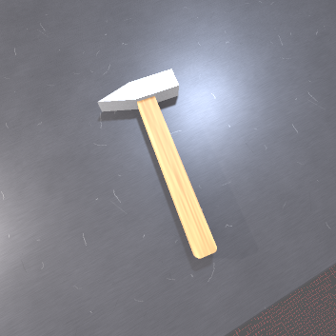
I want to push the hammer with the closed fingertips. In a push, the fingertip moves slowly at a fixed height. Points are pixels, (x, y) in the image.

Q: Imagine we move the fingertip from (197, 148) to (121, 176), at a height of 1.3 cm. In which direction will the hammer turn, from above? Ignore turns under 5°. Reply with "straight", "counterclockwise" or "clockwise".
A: clockwise
